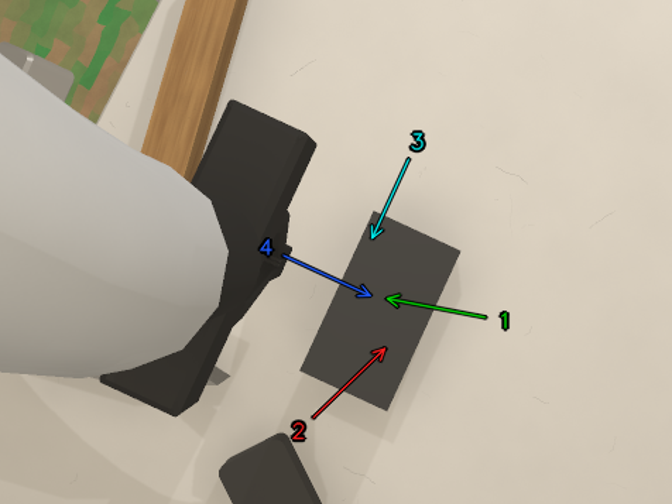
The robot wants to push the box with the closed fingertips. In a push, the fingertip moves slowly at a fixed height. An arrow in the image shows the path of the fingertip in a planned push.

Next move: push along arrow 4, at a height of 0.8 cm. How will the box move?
It slides along with almost no turn.
